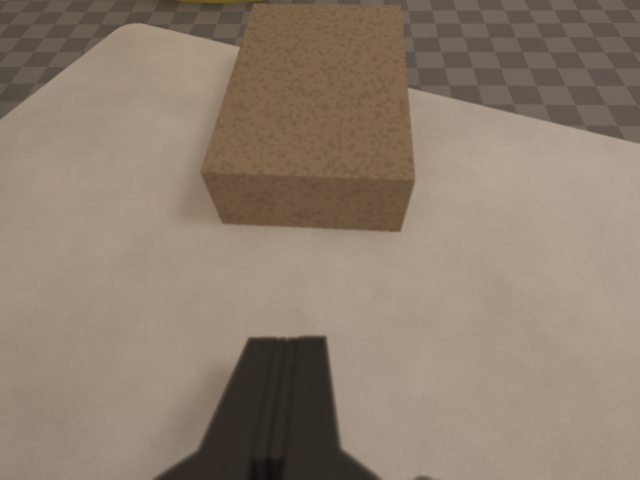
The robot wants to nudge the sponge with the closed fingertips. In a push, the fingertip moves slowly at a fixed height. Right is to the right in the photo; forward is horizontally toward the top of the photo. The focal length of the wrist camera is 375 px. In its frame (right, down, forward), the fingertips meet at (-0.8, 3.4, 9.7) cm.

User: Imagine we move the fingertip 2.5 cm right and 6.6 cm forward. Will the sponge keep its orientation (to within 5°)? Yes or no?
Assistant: No

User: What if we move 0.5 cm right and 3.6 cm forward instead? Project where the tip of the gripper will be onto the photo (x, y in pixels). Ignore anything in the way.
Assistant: (311, 252)

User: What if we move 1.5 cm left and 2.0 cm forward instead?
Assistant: (240, 299)

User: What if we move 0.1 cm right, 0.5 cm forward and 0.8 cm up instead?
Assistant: (290, 342)
